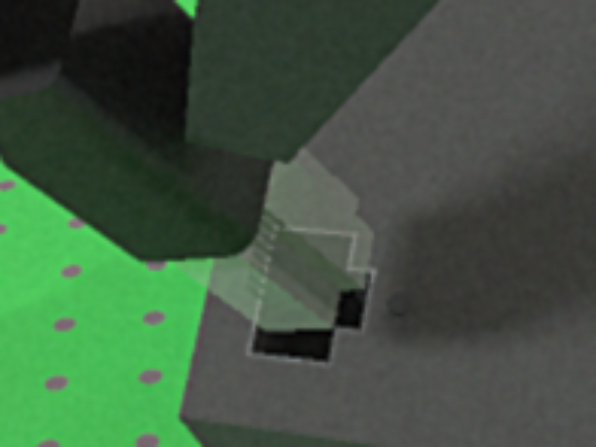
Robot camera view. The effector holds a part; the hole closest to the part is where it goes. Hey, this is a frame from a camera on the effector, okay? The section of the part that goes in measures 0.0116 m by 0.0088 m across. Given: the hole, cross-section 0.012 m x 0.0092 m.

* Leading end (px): (313, 265)
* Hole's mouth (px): (302, 294)
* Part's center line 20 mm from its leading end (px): (172, 151)
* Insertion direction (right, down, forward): [0.30, 0.41, 0.86]
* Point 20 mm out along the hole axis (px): (253, 193)
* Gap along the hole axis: 7.9 mm
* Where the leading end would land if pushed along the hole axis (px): (329, 302)
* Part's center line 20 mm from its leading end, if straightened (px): (262, 152)
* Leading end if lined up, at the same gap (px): (284, 257)

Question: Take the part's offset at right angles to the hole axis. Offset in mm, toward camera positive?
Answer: 1.7 mm

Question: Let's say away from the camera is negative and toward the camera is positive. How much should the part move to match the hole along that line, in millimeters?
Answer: -1.7 mm

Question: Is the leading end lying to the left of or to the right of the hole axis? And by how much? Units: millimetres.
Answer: 1.9 mm right

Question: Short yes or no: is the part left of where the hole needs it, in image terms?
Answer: No

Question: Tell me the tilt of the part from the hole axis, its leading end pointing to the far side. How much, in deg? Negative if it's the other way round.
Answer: -12.4

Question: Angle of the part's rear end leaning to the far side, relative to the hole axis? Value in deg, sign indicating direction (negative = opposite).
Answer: 12.4
